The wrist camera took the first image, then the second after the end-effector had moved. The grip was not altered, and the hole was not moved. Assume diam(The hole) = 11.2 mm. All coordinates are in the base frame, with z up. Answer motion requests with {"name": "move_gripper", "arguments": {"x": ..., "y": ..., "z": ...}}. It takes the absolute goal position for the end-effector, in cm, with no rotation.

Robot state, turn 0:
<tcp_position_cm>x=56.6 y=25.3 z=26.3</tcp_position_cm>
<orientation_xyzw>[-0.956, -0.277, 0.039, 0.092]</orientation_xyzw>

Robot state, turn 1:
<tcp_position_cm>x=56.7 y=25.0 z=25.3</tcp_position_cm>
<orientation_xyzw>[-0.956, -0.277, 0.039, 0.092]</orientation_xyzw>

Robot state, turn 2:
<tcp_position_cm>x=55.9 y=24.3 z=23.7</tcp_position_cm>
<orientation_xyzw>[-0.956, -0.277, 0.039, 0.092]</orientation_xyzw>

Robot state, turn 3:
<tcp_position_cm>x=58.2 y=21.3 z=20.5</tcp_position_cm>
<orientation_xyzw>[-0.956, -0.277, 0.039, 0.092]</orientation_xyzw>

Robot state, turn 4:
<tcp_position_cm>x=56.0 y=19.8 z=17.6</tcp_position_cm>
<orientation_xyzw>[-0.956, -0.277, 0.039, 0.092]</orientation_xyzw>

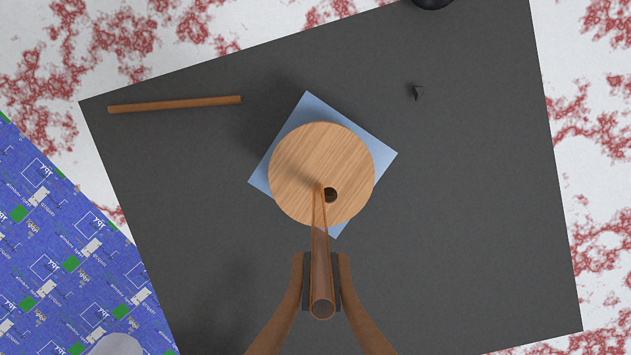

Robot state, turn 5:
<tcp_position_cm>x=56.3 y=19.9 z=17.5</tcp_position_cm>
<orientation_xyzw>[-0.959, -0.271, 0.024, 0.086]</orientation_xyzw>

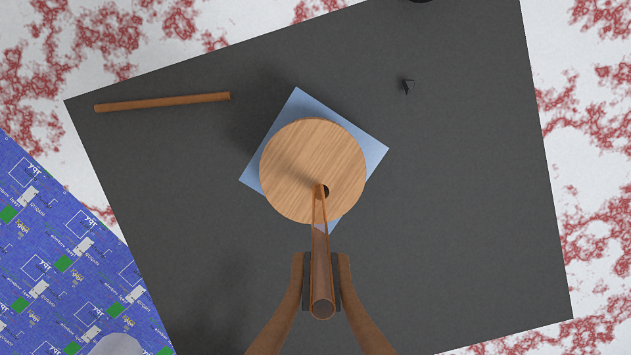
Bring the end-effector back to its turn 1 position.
{"name": "move_gripper", "arguments": {"x": 56.7, "y": 25.0, "z": 25.3}}
